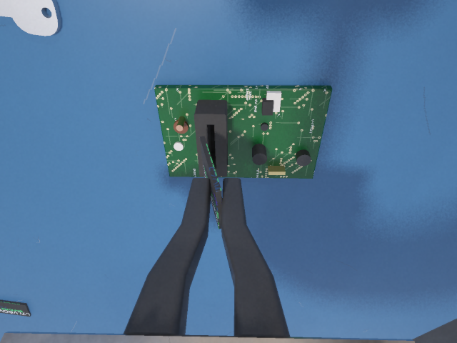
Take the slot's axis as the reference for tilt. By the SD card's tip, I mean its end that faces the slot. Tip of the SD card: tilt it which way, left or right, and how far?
17° to the right
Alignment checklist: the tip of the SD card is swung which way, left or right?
left
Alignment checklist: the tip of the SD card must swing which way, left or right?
right
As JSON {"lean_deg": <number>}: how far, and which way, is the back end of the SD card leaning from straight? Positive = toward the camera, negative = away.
{"lean_deg": -3}
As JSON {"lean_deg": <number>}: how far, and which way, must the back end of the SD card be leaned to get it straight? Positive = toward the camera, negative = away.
{"lean_deg": 3}
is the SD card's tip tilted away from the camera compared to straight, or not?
no
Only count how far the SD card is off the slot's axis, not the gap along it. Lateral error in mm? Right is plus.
-2.9 mm
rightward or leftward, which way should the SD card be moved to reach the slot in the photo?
rightward
